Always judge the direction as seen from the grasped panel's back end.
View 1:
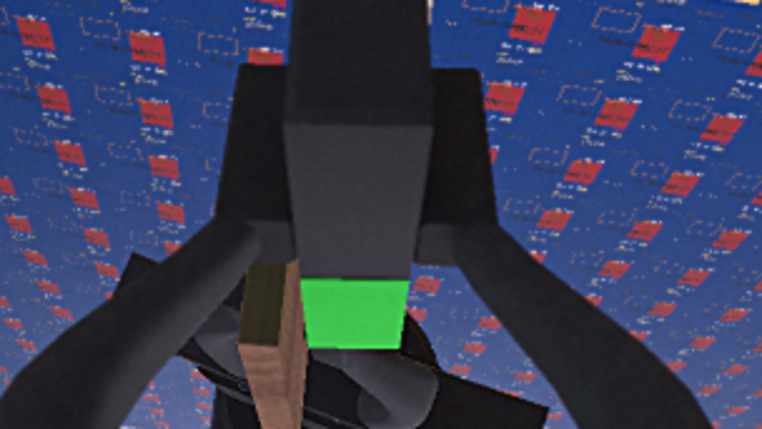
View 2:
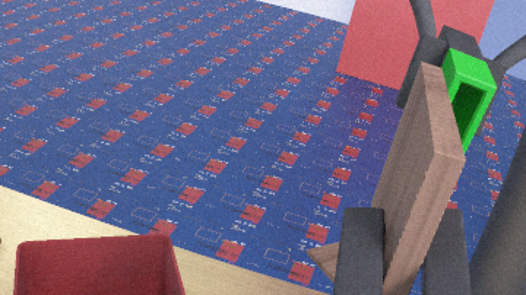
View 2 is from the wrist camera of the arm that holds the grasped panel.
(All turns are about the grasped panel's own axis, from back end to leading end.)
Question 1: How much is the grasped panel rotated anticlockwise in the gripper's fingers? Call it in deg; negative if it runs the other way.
-18
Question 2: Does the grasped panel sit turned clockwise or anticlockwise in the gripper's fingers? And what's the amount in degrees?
18° clockwise
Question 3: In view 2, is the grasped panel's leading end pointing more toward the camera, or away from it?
away
